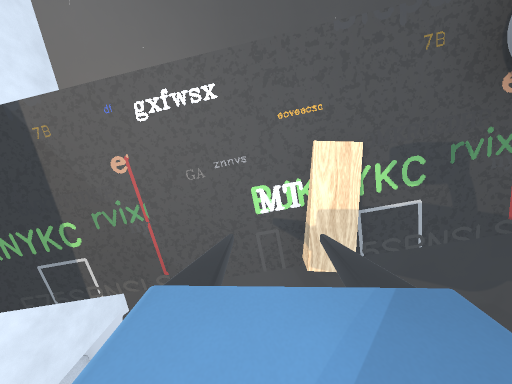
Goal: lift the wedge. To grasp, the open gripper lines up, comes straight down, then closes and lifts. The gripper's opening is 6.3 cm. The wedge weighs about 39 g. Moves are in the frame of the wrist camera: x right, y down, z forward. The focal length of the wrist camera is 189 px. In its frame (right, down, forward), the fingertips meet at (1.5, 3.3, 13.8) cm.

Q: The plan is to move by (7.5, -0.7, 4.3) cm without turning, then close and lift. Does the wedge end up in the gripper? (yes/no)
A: no

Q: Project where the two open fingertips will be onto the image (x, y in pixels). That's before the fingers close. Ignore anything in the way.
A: (316, 218) and (383, 218)
